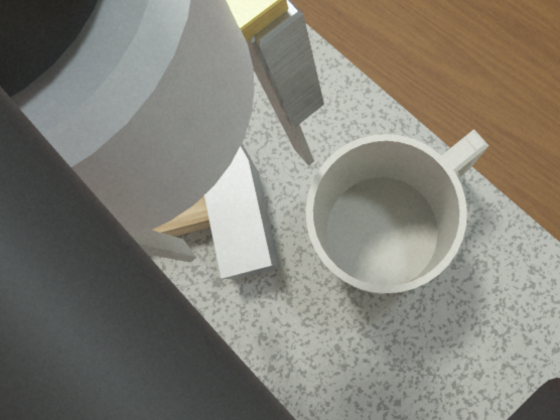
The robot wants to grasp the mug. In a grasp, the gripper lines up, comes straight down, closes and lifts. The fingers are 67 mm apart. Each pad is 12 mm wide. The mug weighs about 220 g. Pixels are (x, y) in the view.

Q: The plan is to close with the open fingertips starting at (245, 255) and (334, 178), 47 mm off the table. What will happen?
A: A finger hits the mug on the way in.
